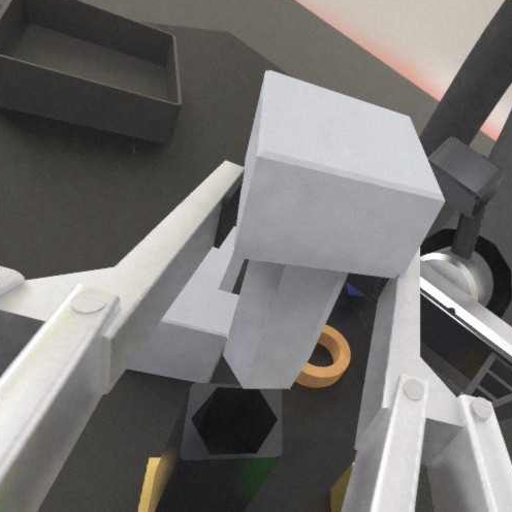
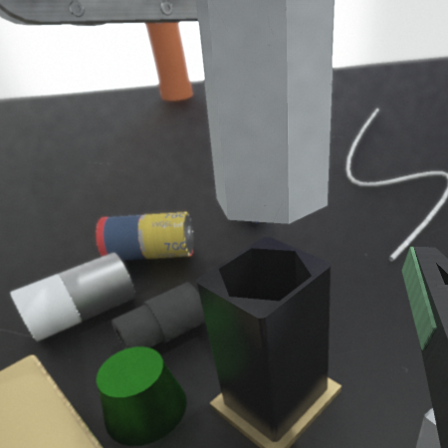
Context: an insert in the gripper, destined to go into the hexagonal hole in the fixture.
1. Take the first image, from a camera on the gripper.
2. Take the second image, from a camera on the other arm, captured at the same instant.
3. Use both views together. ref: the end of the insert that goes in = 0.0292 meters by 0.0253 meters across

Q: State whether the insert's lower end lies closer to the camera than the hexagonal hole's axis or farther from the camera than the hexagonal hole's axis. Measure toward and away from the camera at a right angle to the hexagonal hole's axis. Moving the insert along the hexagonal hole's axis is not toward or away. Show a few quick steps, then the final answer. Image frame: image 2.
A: Image 2: lower end at [270, 202], hexagonal hole at [264, 272]
Image 1: lower end at [268, 356], hexagonal hole at [236, 419]
Let g be the gap along the axis, d the offset away from image 2's camera, and s the offset to the right in image 2
s ≈ 3.5 mm
In image 2 it looks 17.8 mm out along the axis: 0.81 g + 0.59 d - 0.01 s = 17.8
In image 1 it looks 21.6 mm out along the axis: 0.54 g - 0.78 d + 0.33 s = 21.6
Solving: g = 27.3 mm, d = -7.3 mm
Final answer: closer
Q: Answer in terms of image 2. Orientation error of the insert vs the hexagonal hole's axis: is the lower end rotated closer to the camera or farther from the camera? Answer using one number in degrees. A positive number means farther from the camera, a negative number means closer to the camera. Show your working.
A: If it were straight, the insert would be seen about 63° from end-on
It's seen about 69° from end-on
Its top leans 69 - 63 = 6° farther from the camera, so its lower end points closer to the camera
Final answer: -6
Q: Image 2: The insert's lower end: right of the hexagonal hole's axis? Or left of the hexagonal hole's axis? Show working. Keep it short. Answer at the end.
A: Lower end at [270, 202], hexagonal hole at [264, 272]
Gap along the axis ≈ 27.4 mm
Pushed straight in, it lands at [277, 285]
Its miss has a component of 11.5 px right
Scale that way ≈ 3.29 px/mm
Offset = 11.5 / 3.29 = 3.5 mm
Final answer: right
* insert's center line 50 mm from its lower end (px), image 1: [305, 257]
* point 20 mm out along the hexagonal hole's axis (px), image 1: [253, 387]
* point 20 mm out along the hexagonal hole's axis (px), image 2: [258, 215]
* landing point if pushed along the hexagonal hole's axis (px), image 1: [245, 400]
